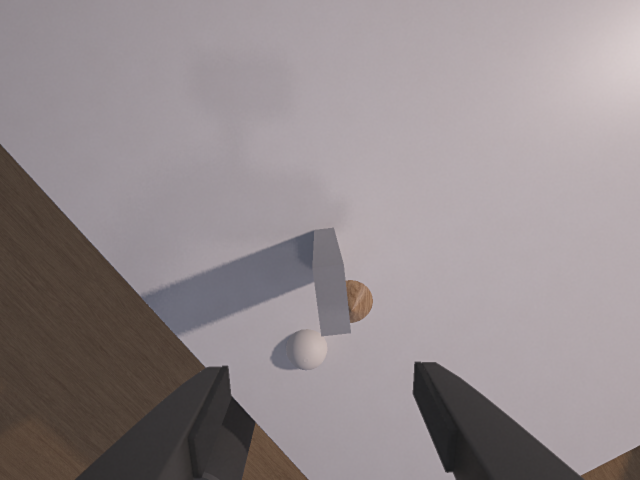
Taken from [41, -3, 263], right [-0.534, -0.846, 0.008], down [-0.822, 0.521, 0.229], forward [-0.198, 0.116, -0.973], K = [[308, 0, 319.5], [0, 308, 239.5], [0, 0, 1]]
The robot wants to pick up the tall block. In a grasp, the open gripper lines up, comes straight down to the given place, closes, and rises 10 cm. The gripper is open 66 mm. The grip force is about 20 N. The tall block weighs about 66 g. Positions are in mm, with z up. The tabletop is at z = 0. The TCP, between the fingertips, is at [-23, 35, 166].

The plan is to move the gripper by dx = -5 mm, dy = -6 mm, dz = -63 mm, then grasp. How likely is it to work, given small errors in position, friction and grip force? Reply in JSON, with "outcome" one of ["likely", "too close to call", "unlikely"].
{"outcome": "too close to call"}

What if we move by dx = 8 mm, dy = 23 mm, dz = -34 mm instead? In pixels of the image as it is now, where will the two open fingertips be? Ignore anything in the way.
[200, 342] and [340, 339]

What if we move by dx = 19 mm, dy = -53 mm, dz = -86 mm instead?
[322, 220] and [432, 217]

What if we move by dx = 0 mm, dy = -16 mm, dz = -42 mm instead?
[281, 308] and [417, 305]
